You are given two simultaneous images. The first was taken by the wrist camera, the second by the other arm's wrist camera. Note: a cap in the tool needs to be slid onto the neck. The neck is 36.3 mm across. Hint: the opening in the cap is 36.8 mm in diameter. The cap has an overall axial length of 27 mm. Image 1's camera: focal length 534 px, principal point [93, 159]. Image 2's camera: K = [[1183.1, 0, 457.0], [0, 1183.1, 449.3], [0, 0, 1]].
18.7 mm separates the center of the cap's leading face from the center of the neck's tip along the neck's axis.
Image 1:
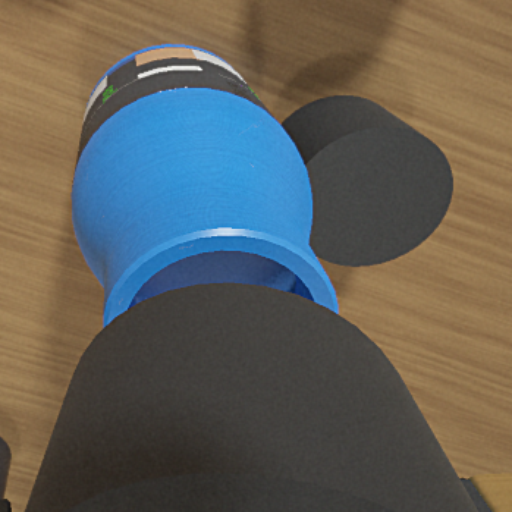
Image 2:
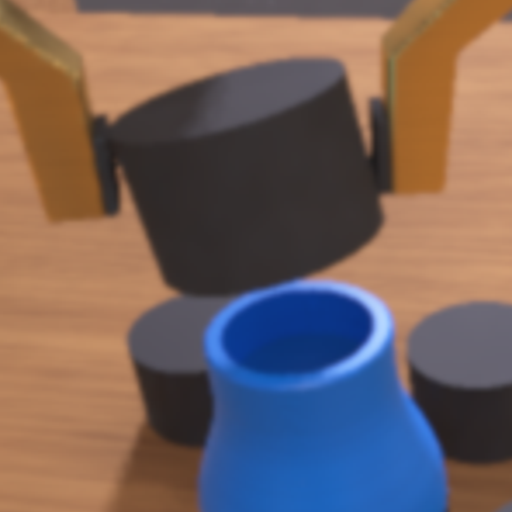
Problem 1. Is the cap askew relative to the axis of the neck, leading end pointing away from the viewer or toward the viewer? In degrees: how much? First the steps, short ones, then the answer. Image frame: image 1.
If it were straight, the cap would be seen about 52° from end-on
It's seen about 41° from end-on
Its back end leans 52 - 41 = 11° toward the viewer, so its leading end points away from the viewer
=> Away, 11°
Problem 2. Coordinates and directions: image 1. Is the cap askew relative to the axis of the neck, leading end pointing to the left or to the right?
Right
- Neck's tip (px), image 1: [219, 331]
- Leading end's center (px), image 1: [231, 436]
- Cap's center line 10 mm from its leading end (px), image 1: [237, 506]
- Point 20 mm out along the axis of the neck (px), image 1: [249, 446]
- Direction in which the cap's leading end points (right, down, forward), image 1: [0.18, -0.25, 0.95]
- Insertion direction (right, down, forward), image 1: [0.04, -0.40, 0.91]
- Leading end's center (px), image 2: [274, 245]
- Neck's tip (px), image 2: [298, 329]
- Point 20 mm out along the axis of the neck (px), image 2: [283, 237]
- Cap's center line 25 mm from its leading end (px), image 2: [230, 110]
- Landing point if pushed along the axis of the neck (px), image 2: [288, 330]
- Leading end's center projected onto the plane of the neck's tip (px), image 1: [207, 330]
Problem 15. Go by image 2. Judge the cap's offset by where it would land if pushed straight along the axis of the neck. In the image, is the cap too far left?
Yes
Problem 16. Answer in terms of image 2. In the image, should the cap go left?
No
